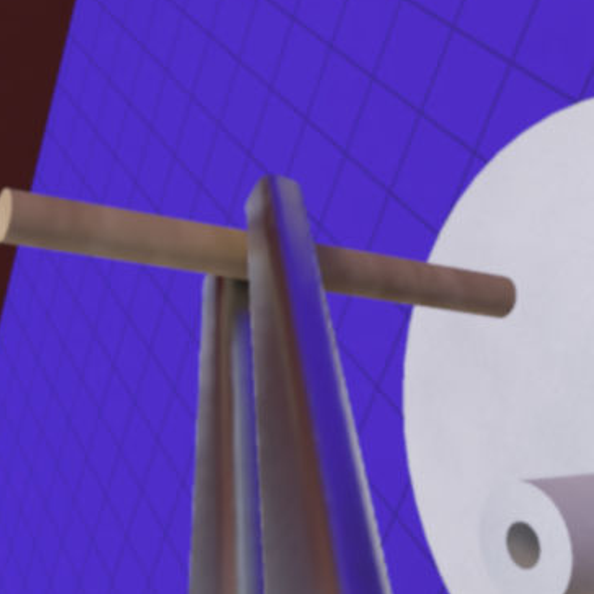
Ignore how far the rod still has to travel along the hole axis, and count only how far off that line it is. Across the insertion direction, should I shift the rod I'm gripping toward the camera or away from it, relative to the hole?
I should shift it away from the camera.
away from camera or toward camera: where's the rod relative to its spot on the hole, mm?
toward camera, 7.3 mm
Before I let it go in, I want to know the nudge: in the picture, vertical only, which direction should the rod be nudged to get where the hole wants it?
Down
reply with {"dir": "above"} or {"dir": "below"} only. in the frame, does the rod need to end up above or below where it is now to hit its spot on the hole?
{"dir": "below"}
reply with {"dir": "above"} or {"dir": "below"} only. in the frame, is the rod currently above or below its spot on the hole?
{"dir": "above"}
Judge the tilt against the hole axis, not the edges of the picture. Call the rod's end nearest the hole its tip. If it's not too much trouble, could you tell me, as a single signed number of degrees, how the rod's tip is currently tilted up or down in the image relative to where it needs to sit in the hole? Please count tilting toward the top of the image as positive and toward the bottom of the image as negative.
-7°
